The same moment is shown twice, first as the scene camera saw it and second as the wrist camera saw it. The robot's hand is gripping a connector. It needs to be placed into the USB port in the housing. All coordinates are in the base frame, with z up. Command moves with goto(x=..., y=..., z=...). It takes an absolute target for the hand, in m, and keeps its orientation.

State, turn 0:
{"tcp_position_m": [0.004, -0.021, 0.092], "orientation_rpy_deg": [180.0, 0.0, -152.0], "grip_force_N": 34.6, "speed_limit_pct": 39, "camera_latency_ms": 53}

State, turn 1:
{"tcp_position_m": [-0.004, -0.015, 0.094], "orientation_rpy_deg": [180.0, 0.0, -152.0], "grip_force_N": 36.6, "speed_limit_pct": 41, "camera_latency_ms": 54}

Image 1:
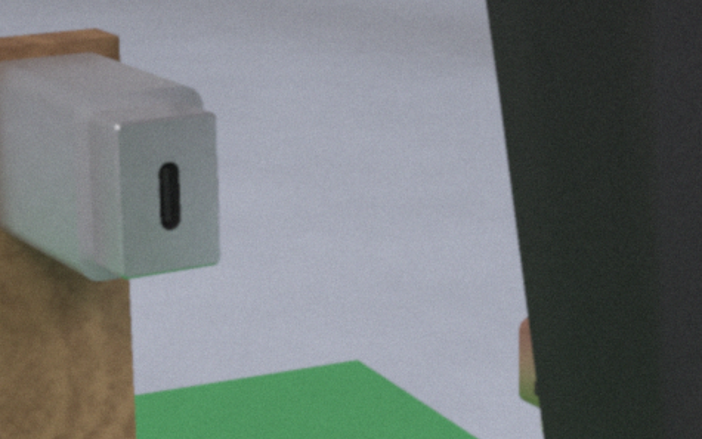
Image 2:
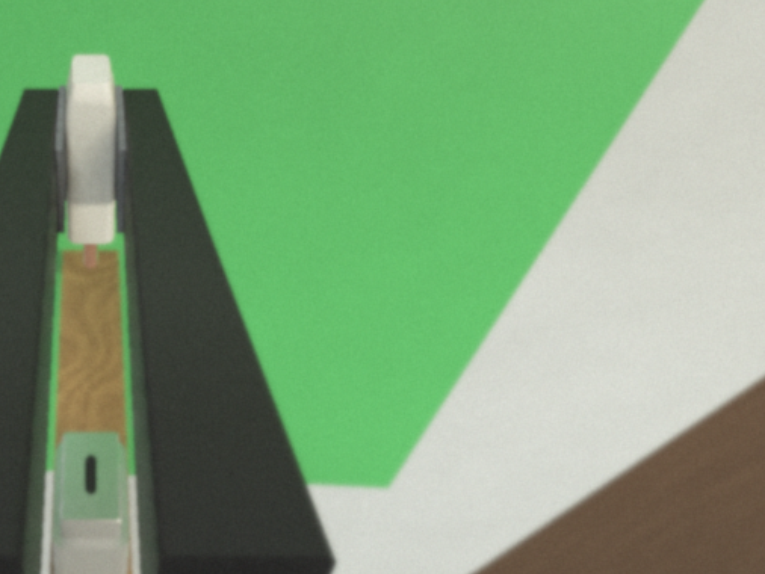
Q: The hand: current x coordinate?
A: -0.004
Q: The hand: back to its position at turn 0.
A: goto(x=0.004, y=-0.021, z=0.092)
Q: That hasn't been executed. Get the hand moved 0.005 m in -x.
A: goto(x=-0.009, y=-0.015, z=0.094)
